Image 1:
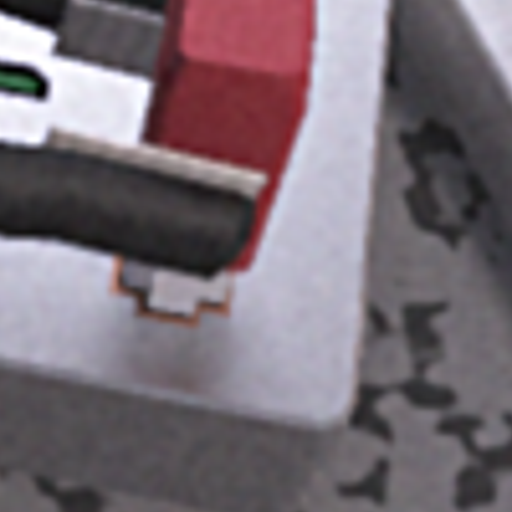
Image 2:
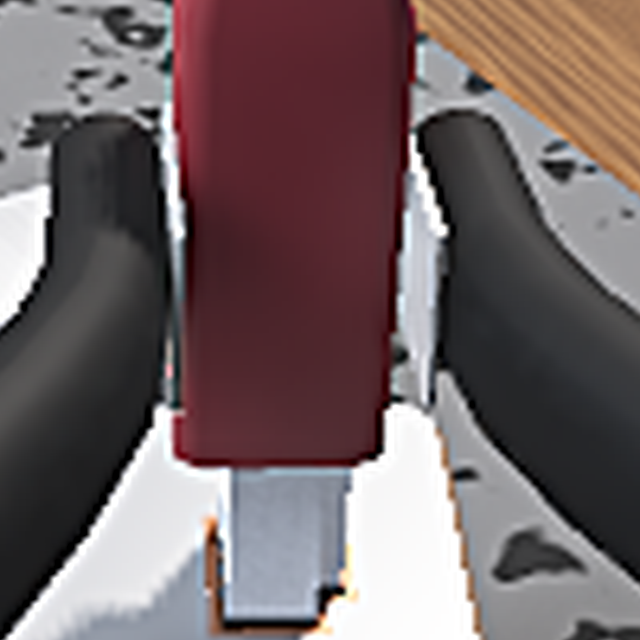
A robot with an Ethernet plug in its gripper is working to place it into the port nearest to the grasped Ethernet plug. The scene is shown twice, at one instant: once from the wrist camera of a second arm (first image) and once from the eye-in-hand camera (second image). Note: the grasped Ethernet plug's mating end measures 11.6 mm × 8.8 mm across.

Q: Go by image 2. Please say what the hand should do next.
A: It's lined up and straight, so slide it straight in.
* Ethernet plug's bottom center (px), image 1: [175, 268]
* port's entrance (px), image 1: [173, 270]
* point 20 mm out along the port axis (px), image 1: [196, 188]
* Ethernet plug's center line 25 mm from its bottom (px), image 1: [205, 163]
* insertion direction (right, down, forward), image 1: [0.03, 0.55, 0.84]
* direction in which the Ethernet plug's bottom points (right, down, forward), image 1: [0.03, 0.55, 0.84]
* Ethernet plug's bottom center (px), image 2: [264, 567]
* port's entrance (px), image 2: [265, 574]
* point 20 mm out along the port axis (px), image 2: [276, 360]
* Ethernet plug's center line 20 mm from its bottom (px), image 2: [276, 353]
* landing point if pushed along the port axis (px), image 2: [264, 572]
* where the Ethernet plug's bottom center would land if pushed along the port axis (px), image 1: [174, 270]

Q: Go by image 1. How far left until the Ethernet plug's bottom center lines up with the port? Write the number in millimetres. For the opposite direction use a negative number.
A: 0.2
